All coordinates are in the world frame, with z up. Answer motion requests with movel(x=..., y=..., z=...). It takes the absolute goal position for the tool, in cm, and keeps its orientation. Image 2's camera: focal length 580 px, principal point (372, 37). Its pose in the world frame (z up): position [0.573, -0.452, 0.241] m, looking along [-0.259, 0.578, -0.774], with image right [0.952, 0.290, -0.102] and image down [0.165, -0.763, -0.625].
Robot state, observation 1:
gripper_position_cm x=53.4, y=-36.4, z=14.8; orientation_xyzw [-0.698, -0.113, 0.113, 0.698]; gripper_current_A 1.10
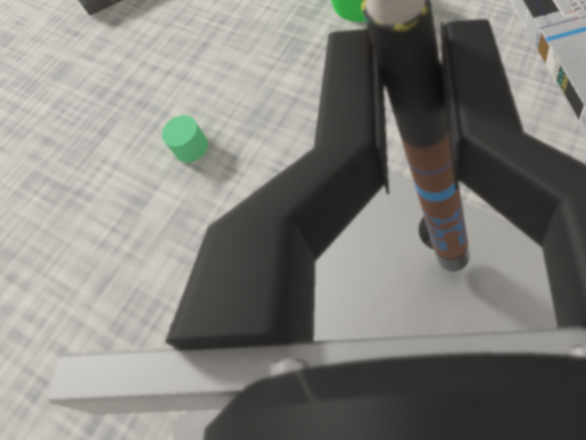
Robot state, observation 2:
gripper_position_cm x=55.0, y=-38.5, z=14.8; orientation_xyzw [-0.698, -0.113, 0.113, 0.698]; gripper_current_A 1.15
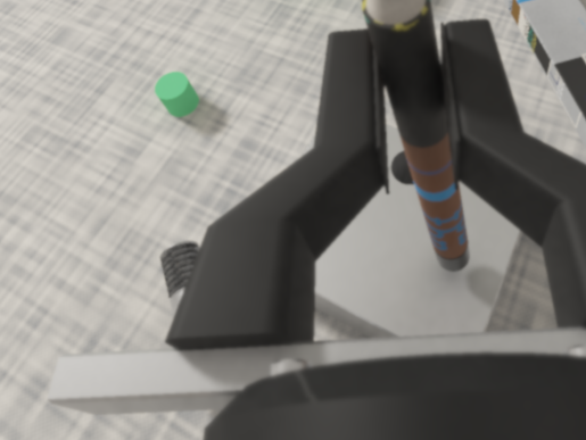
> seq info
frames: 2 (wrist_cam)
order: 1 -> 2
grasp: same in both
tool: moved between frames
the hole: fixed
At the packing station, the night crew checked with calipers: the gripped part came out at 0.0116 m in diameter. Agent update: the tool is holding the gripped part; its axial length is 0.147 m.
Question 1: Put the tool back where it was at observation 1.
movel(x=53.4, y=-36.4, z=14.8)
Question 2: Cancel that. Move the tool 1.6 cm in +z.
movel(x=55.0, y=-38.5, z=16.4)
